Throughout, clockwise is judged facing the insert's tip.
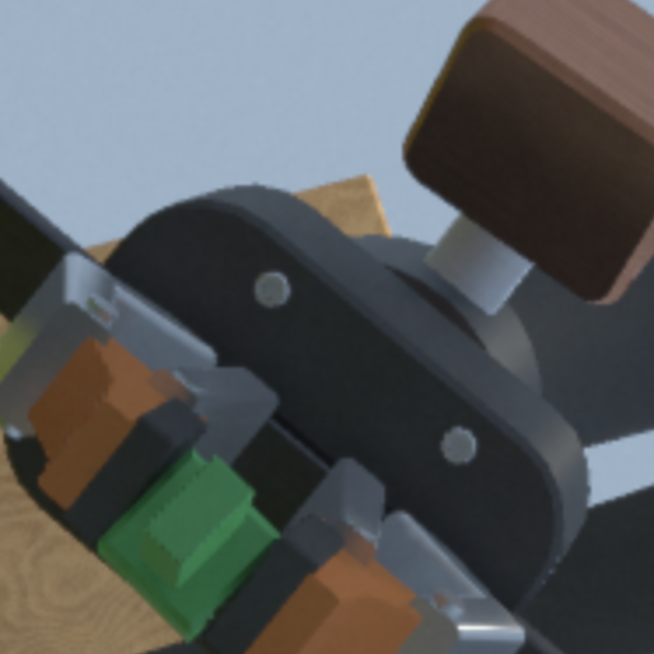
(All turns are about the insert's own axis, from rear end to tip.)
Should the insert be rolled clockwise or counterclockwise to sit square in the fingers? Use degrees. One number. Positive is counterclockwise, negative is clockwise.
4.2
